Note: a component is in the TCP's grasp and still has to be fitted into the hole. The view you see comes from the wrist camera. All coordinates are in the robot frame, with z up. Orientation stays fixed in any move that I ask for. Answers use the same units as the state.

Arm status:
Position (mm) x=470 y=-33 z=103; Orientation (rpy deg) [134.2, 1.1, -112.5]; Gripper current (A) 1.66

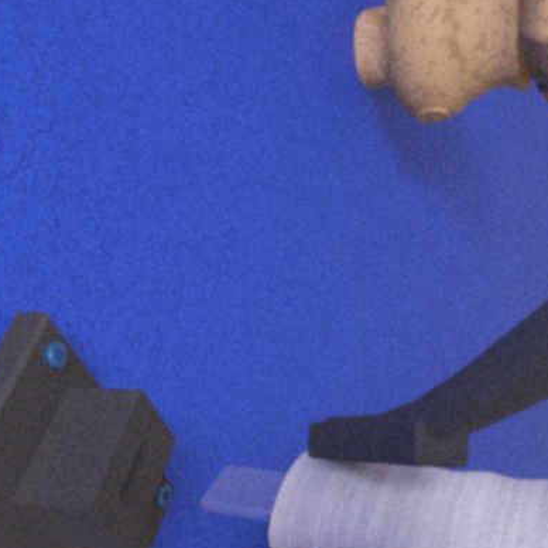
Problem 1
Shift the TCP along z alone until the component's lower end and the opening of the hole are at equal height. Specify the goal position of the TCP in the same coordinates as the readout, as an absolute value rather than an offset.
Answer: x=470 y=-33 z=89
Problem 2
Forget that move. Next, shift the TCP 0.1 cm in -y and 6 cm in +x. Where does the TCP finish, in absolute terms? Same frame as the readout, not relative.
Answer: x=530 y=-34 z=103
